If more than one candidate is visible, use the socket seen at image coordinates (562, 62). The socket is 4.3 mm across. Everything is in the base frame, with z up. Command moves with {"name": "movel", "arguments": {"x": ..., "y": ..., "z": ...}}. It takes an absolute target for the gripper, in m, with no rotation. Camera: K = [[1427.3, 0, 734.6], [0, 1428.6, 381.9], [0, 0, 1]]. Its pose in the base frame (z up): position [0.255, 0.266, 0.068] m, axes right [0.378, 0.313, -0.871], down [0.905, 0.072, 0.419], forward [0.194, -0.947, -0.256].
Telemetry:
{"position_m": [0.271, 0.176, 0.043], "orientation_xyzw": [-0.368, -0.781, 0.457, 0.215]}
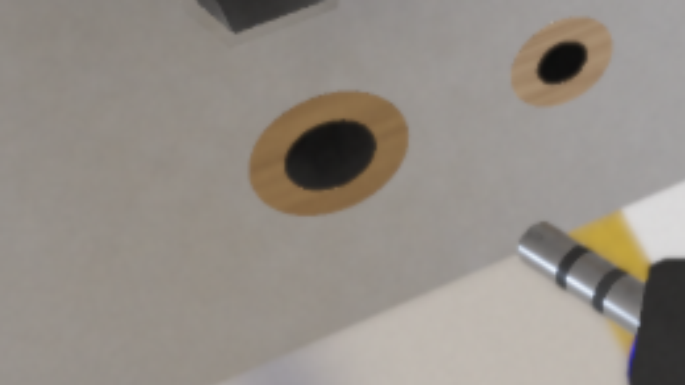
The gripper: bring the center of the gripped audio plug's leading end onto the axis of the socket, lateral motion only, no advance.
{"name": "movel", "arguments": {"x": 0.270, "y": 0.177, "z": 0.034}}
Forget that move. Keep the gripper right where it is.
{"name": "movel", "arguments": {"x": 0.271, "y": 0.176, "z": 0.043}}
